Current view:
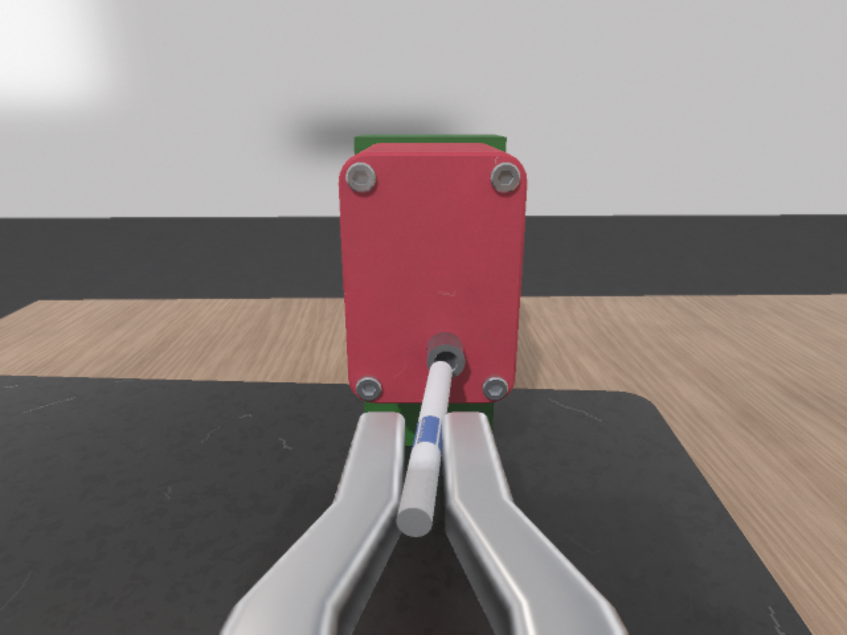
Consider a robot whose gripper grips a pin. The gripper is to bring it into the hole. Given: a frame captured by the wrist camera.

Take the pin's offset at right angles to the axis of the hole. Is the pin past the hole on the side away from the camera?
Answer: No
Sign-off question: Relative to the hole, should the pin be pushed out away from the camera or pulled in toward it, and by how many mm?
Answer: Out away from the camera, 0.8 mm
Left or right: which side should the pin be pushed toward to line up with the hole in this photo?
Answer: right
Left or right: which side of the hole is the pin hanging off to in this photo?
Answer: left
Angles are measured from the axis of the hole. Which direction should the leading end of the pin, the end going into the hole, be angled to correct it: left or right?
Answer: left
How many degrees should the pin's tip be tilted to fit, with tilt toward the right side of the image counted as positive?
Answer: -6°
